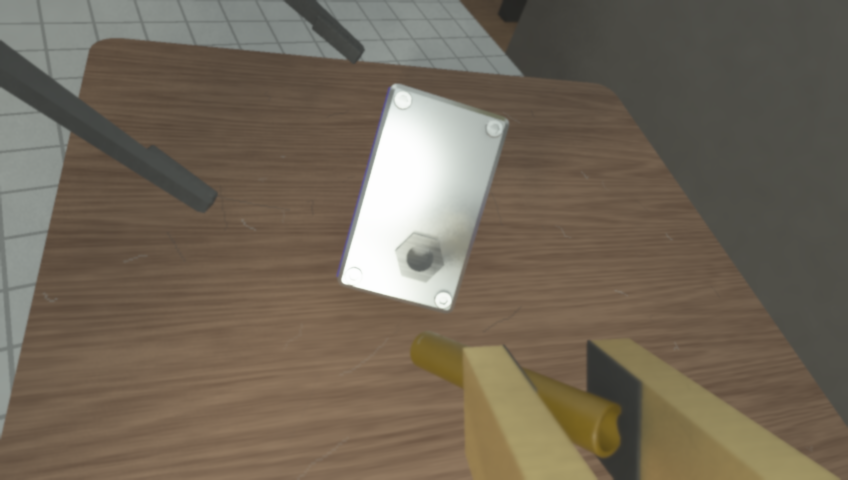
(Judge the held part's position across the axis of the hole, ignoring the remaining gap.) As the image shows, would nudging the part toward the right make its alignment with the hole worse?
No

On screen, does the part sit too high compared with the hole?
No

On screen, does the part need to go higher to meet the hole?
Yes

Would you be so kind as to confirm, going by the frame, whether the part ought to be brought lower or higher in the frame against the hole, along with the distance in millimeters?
Higher, 14.5 mm

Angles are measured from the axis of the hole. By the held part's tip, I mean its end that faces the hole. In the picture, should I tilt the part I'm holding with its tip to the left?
No

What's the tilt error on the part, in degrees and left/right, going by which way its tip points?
32° left

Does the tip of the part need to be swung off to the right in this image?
Yes.
